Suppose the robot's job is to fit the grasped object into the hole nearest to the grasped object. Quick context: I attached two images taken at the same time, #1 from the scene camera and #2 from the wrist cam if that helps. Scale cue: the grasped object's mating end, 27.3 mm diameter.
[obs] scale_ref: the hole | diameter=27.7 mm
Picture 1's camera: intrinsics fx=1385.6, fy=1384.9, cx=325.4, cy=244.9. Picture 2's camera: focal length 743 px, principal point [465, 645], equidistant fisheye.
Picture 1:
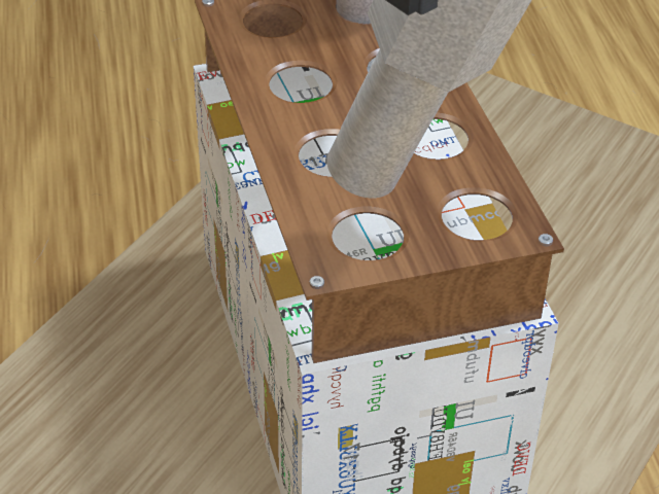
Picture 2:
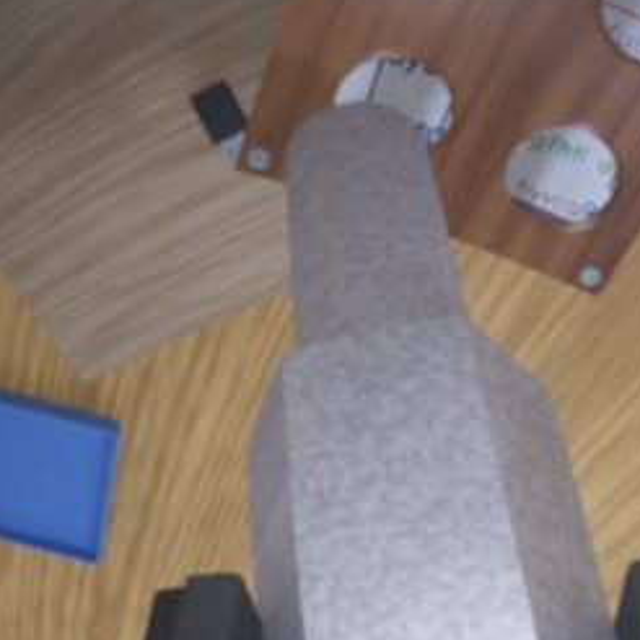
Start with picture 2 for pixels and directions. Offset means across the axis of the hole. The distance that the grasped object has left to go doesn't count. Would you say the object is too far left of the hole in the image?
Yes
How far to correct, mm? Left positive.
-4.4 mm
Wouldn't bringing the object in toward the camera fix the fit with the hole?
Yes
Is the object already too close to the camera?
No
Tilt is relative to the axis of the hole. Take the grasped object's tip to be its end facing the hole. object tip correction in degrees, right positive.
14
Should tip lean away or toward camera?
away
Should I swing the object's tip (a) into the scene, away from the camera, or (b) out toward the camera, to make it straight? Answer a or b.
a
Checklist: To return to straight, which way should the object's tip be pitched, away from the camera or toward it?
The tip should be pitched 14° away from the camera.
